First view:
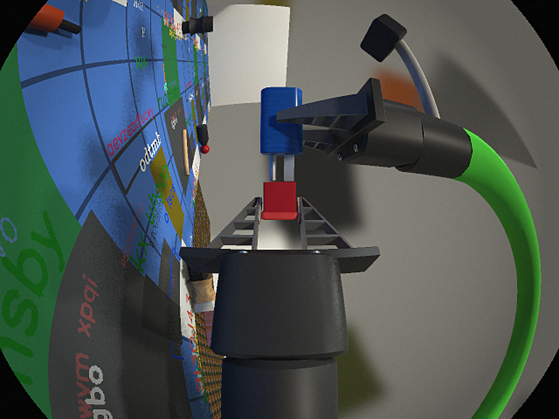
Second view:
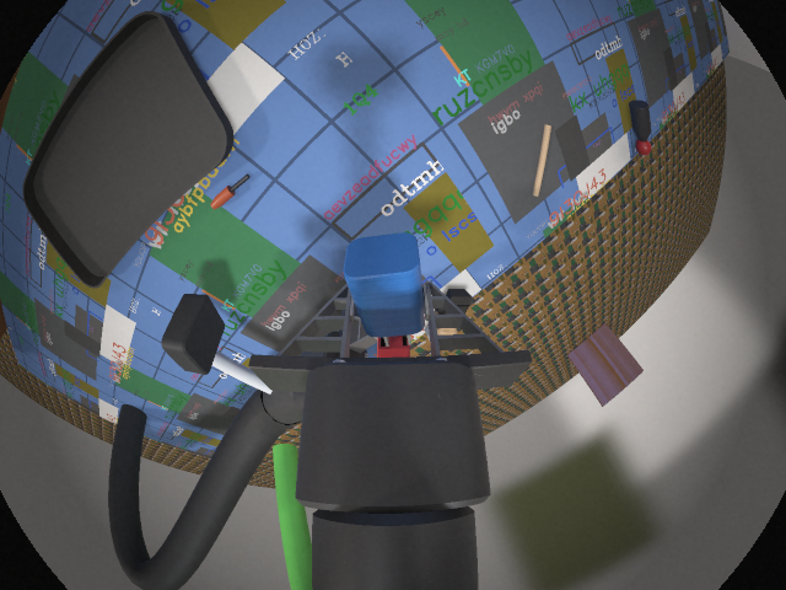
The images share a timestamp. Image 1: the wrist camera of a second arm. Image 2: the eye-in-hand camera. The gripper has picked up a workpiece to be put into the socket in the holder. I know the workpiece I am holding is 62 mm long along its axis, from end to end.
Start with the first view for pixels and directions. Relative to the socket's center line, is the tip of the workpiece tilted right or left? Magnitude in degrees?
0°
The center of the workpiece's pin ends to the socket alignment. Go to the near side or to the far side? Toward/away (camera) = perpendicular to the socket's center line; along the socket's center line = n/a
Near side
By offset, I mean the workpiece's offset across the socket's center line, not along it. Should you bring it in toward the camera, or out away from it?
In toward the camera
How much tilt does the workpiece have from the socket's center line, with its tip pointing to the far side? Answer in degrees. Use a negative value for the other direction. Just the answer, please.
8
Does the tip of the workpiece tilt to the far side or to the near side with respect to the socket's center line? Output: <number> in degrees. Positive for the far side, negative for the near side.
8
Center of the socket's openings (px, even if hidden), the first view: (279, 182)
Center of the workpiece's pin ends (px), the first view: (281, 180)
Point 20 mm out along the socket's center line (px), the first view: (279, 153)
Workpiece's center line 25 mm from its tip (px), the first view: (281, 144)
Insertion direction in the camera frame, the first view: [0.00, 1.00, 0.09]
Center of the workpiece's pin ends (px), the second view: (398, 333)
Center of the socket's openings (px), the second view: (393, 333)
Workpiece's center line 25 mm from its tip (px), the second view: (392, 307)
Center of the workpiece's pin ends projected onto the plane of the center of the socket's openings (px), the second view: (398, 335)
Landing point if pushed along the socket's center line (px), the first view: (281, 182)
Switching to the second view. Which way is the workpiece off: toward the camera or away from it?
Toward the camera, 1.1 mm.
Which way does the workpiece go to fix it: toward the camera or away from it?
Away from the camera, 1.1 mm.
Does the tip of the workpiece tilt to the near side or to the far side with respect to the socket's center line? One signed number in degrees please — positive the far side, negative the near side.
0
